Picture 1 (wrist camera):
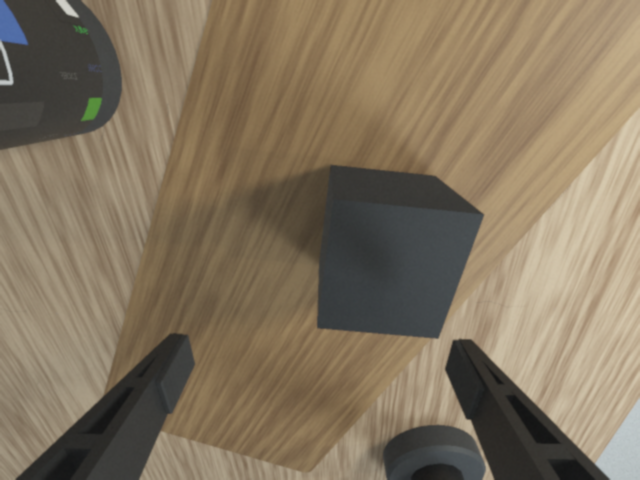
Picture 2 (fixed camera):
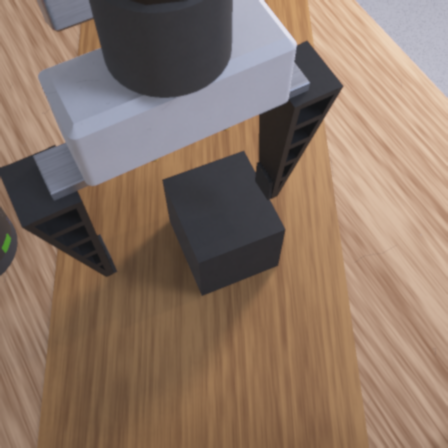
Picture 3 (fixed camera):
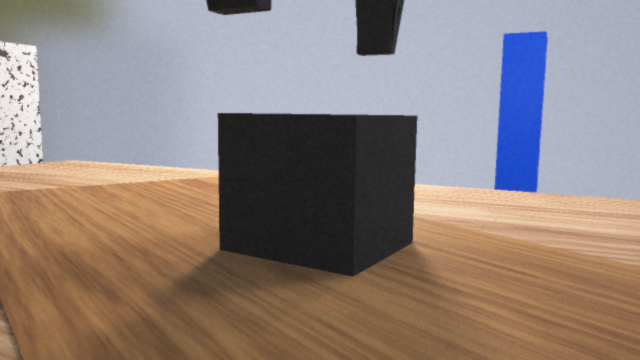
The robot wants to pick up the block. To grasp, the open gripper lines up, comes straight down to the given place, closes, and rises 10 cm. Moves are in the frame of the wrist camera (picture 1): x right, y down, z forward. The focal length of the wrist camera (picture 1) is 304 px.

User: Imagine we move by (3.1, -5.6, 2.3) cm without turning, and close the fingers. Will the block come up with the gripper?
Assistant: Yes

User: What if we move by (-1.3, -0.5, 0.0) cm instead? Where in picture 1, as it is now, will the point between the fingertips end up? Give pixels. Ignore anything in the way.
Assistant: (286, 337)

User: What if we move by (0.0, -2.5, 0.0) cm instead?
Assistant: (319, 286)

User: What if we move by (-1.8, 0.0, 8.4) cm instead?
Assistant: (292, 304)

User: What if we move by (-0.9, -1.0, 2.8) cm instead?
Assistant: (300, 307)
